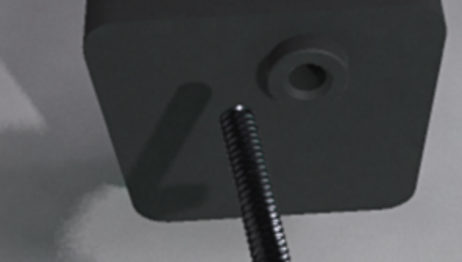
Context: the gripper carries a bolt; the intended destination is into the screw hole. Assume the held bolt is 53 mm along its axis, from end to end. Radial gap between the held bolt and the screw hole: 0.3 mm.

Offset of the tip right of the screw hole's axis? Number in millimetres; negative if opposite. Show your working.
Tip at [236, 116], screw hole at [308, 81]
Gap along the axis ≈ 12.6 mm
Pushed straight in, it lands at [235, 71]
Its miss has a component of 72.1 px left
Scale that way ≈ 4.57 px/mm
Offset = 72.1 / 4.57 = 15.8 mm
=> -15.8

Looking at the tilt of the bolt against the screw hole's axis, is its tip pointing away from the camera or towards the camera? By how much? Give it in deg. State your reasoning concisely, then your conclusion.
If it were straight, the bolt would be seen about 48° from end-on
It's seen about 56° from end-on
Its back end leans 56 - 48 = 8° away from the camera, so its tip points towards the camera
=> Towards, 8 deg

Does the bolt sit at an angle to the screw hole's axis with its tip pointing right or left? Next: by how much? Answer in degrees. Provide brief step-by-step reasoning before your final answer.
Tip at [236, 116]
30 mm back along its center line: [267, 243]
If it were straight, that would be at [241, 236]
The difference has a component of 24.7 px right
At about 5.11 px/mm, that's 24.7 / 5.11 = 4.8 mm
Its back end leans asin(4.8 / 30) = 9° that way, so its tip points left
=> Left, 9 deg

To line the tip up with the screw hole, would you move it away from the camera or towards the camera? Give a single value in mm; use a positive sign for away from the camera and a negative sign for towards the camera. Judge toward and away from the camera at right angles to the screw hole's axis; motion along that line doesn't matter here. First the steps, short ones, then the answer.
Tip at [236, 116], screw hole at [308, 81]
Gap along the axis ≈ 12.6 mm
Pushed straight in, it lands at [235, 71]
Its miss has a component of 15.4 px towards the camera
Scale that way ≈ 3.34 px/mm
Offset = 15.4 / 3.34 = 4.6 mm
=> 4.6

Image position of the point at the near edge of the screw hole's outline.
[307, 67]

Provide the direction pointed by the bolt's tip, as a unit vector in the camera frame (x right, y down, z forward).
[-0.22, -0.92, 0.31]

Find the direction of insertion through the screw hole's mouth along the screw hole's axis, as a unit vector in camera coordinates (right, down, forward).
[-0.06, -0.90, 0.44]

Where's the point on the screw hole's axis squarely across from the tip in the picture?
[312, 126]
